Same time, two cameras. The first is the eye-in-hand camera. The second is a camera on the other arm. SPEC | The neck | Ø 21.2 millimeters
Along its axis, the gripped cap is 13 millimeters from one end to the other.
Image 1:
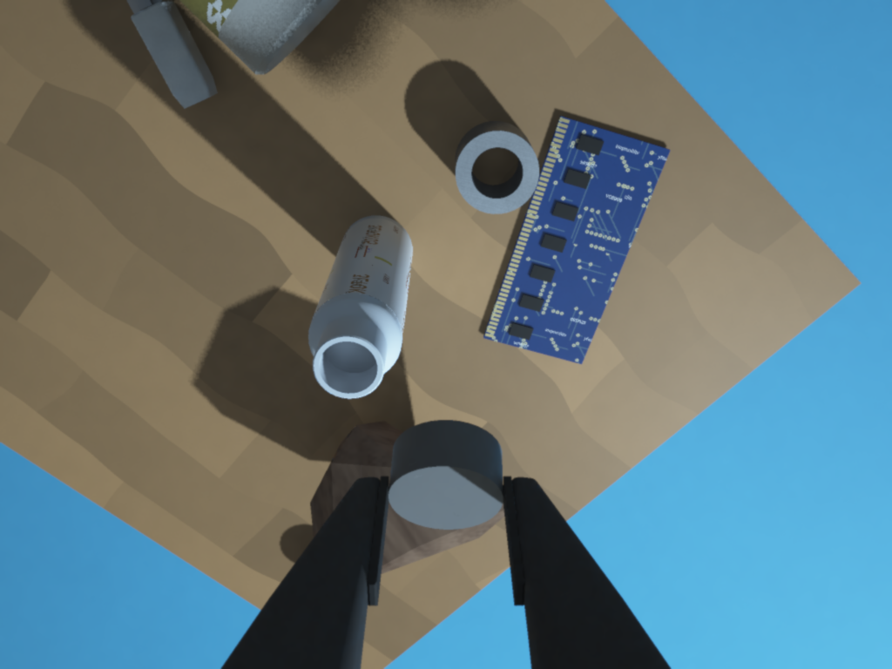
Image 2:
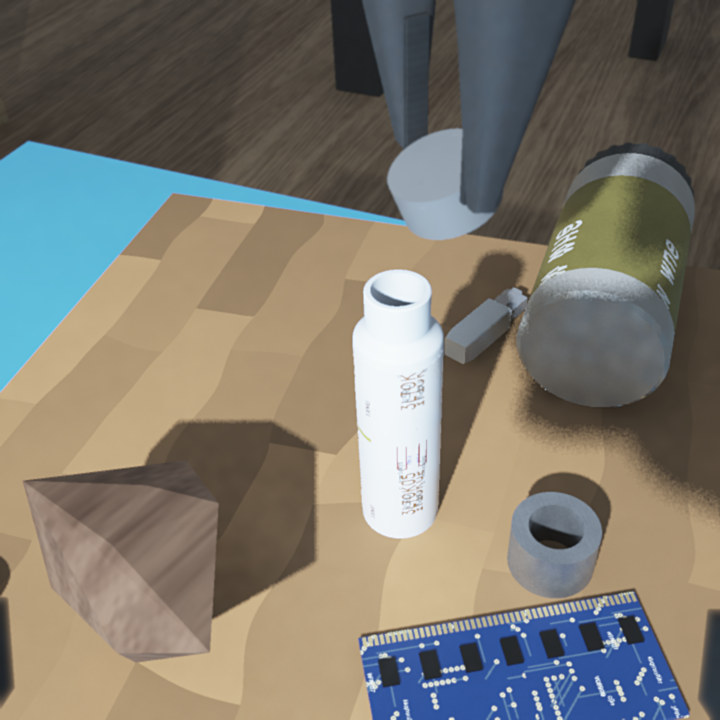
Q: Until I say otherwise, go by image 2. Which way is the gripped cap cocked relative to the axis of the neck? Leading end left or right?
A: Right
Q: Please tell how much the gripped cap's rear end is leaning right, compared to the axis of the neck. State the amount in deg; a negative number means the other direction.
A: -19
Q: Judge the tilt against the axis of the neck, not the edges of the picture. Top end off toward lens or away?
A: toward
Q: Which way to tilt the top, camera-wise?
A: Away from the camera.
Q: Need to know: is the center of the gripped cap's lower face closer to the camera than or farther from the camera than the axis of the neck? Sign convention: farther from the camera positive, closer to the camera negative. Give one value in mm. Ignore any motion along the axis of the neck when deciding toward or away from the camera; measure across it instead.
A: -25
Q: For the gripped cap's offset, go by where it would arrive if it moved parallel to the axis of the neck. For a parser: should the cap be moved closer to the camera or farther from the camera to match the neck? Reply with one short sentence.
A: It should be moved farther from the camera.
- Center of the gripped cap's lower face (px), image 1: x=447, y=452
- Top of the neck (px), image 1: x=348, y=367
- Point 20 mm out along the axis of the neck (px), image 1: x=339, y=401
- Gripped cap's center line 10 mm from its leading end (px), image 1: x=446, y=488
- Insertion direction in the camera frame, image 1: [0.00, -0.42, 0.91]
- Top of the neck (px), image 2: x=397, y=289
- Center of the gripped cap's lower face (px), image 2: x=453, y=203
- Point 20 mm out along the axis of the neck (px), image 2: x=396, y=235
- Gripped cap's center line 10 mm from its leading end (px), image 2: x=441, y=173
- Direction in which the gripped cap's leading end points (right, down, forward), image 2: [0.36, 0.60, 0.71]
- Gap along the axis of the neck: 47 mm
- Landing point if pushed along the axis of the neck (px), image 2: x=448, y=342
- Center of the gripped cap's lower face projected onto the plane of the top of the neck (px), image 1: x=447, y=363
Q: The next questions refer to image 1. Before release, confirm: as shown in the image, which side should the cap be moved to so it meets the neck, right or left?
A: Left
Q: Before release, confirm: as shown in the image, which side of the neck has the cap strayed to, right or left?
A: Right
